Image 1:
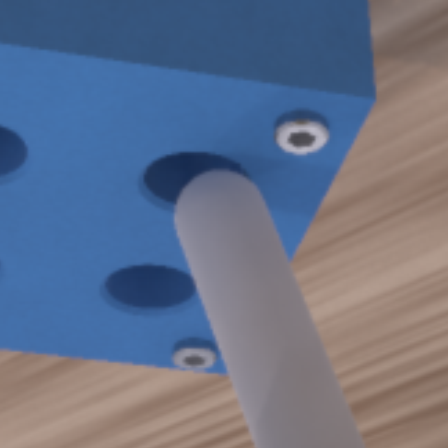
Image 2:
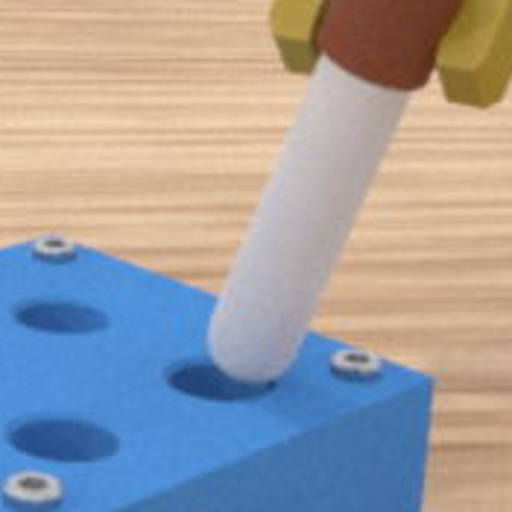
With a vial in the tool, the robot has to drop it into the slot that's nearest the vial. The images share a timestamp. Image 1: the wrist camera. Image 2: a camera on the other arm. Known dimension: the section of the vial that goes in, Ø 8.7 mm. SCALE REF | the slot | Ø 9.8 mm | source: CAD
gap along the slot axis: 0.5 mm
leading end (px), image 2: [238, 371]
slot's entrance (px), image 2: [219, 378]
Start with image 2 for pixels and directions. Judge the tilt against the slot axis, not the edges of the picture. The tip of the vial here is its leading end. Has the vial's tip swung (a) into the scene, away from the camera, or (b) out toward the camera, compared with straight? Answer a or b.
a
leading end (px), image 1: [205, 178]
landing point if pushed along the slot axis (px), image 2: [237, 376]
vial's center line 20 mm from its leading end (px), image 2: [310, 203]
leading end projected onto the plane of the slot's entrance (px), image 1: [206, 174]
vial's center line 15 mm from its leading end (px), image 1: [260, 318]
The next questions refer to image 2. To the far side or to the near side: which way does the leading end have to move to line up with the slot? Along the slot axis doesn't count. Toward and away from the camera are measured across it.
near side
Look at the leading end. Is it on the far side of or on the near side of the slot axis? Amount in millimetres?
1.0 mm to the far side
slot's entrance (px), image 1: [194, 184]
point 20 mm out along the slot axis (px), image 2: [234, 178]
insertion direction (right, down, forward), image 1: [0.00, -0.74, 0.68]
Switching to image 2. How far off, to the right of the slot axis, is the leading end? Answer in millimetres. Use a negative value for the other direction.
1.7
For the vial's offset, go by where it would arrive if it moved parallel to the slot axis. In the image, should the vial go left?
Yes
